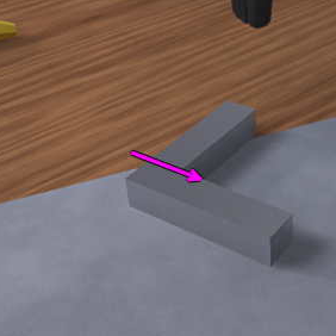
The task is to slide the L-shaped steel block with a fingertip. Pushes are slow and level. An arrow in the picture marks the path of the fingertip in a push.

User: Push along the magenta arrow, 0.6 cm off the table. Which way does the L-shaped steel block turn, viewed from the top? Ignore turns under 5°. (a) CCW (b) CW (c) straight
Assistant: c
